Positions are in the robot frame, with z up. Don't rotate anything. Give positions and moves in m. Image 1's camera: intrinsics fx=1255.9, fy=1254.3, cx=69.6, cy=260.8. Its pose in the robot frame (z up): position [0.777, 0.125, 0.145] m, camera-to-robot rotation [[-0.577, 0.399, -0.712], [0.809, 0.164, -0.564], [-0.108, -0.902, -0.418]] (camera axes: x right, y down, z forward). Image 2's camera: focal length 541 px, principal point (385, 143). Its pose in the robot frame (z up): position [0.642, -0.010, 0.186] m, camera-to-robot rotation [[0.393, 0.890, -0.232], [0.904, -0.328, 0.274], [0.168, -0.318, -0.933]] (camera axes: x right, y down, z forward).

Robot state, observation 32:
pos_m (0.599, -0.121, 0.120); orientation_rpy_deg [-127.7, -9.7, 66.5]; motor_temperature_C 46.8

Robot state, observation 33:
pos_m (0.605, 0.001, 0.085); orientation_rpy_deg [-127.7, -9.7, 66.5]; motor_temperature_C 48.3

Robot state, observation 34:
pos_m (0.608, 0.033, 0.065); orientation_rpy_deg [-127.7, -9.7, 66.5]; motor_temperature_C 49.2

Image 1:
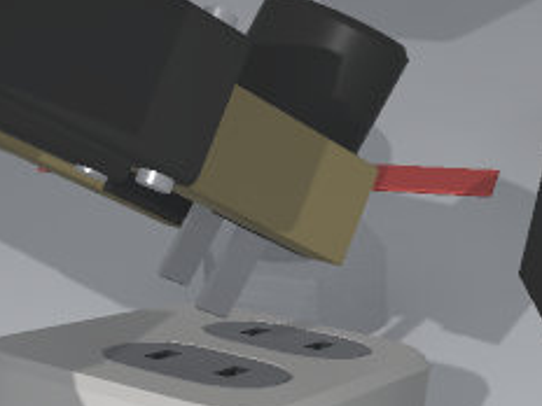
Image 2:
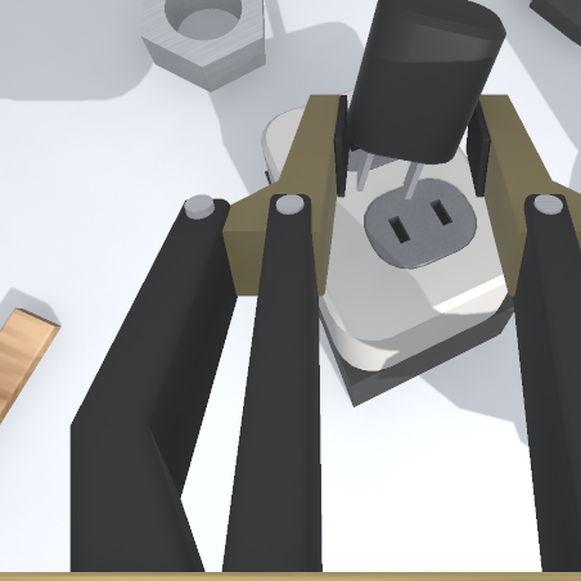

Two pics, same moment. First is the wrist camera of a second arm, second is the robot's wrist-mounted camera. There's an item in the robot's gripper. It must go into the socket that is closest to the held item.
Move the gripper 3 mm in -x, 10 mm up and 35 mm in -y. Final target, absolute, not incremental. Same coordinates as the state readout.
(0.605, -0.002, 0.075)

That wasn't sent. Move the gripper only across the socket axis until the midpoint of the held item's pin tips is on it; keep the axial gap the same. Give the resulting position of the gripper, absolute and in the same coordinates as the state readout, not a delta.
(0.616, 0.040, 0.068)
